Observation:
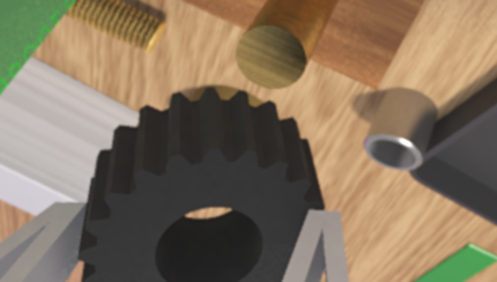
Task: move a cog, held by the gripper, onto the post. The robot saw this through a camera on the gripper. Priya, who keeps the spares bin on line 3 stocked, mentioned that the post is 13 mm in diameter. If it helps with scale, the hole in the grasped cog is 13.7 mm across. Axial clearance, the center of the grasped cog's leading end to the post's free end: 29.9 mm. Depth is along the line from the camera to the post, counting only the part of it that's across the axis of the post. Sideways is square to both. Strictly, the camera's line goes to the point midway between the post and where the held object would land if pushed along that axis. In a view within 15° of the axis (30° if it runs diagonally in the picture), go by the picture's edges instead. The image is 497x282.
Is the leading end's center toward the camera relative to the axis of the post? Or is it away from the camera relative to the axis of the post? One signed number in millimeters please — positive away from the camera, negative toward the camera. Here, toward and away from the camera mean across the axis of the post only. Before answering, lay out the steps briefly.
Leading end at (206, 180), post at (271, 57)
Gap along the axis ≈ 29.9 mm
Pushed straight on, it lands at (261, 84)
Its miss has a component of 28.3 px away from the camera
Scale that way ≈ 4.74 px/mm
Offset = 28.3 / 4.74 = 6.0 mm
Answer: +6.0
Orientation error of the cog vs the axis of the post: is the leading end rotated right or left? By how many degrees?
17° left
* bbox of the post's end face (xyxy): [235, 25, 306, 88]
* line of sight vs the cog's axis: 34°
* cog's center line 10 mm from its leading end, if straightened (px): (182, 222)
